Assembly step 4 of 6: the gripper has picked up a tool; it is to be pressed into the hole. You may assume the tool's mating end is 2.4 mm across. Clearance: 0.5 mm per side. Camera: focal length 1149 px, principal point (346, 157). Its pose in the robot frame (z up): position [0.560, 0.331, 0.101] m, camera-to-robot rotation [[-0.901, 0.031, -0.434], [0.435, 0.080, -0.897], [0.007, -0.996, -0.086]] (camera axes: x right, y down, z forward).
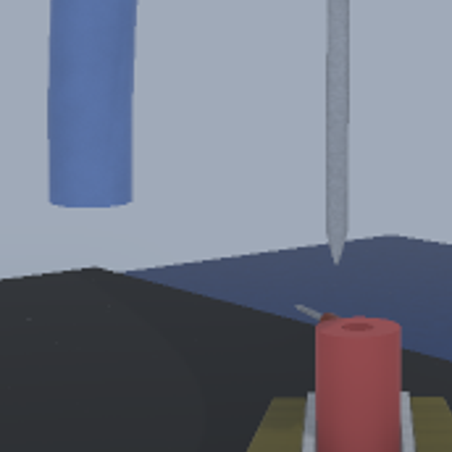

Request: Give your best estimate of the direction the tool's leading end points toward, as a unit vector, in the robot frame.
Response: [-0.01, -0.01, -1.00]

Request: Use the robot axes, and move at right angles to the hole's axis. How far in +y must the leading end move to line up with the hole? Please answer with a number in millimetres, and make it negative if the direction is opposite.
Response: 6

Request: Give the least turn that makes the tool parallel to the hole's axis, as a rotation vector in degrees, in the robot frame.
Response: [1, 1, 0]

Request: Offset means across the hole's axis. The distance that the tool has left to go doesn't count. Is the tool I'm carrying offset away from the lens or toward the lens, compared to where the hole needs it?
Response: It's offset away from the lens.

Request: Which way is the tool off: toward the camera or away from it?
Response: Away from the camera, 5 mm.

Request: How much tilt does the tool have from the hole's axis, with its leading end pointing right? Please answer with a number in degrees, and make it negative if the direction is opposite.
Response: -1

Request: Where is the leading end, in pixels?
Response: (336, 264)

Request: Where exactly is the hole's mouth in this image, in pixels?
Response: (357, 327)

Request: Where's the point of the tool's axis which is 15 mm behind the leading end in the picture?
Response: (337, 126)

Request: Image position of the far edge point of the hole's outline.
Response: (357, 323)

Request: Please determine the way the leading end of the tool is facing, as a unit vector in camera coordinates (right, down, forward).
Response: [-0.01, 0.99, 0.10]

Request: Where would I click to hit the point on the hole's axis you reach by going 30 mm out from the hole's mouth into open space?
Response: (355, 37)

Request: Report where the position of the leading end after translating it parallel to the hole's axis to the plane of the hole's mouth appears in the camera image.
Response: (336, 315)
